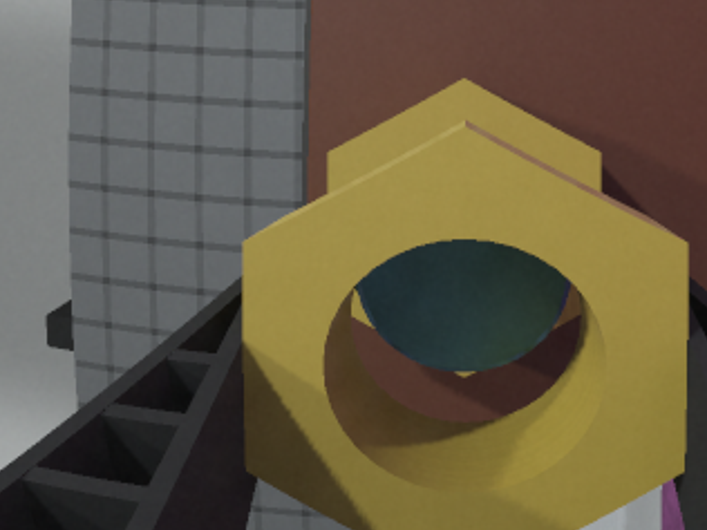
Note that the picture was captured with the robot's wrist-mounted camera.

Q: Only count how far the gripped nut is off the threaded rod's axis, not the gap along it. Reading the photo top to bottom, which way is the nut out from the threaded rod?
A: Toward the bottom
